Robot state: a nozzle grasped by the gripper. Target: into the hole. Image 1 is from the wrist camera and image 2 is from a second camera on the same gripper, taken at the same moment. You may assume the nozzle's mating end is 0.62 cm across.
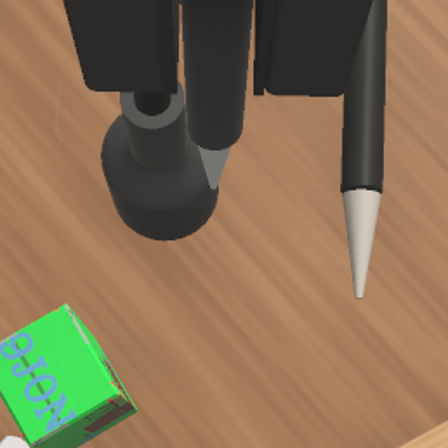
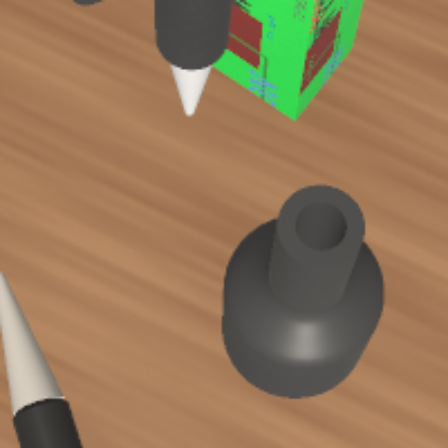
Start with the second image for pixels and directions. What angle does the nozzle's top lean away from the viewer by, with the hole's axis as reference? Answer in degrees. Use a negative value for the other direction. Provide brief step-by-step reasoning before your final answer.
Bottom at (189, 110)
20 mm back along its center line: (191, 47)
If it were straight, that would be at (186, 36)
The difference has a component of 10.5 px toward the viewer
At about 8.01 px/mm, that's 10.5 / 8.01 = 1.3 mm
Its top leans asin(1.3 / 20) = 4° that way, so its bottom points away from the viewer
Answer: -4

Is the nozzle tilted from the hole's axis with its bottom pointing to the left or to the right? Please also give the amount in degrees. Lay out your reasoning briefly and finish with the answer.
Bottom at (189, 110)
20 mm back along its center line: (191, 47)
If it were straight, that would be at (186, 36)
The difference has a component of 6.3 px to the right
At about 8.89 px/mm, that's 6.3 / 8.89 = 0.7 mm
Its top leans asin(0.7 / 20) = 2° that way, so its bottom points to the left
Answer: 2° left

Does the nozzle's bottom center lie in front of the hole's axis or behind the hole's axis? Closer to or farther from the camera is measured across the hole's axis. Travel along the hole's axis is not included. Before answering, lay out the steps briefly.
The second image: bottom at (189, 110), hole at (321, 226)
The first image: bottom at (213, 185), hole at (152, 98)
Let g be the gap along the axis, d the offset away from the second image's camera, and s the offset to the right in the second image
s ≈ -18.4 mm
In the second image it looks 10.0 mm out along the axis: 0.34 g + 0.93 d + 0.16 s = 10.0
In the first image it looks -15.4 mm out along the axis: 0.39 g - 0.74 d + 0.55 s = -15.4
Solving: g = 7.6 mm, d = 11.1 mm
Answer: Behind

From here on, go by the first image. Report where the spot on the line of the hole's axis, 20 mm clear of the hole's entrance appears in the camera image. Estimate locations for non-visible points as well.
(144, 47)

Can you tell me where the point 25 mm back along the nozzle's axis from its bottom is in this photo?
(215, 118)

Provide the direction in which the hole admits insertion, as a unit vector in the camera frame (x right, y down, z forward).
[-0.02, 0.17, 0.99]

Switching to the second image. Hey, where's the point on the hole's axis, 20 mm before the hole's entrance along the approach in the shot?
(336, 169)

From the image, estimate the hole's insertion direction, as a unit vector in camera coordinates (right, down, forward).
[0.01, 0.31, 0.95]

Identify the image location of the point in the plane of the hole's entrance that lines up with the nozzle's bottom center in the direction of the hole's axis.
(190, 134)

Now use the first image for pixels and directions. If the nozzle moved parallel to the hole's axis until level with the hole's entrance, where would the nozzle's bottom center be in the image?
(213, 198)
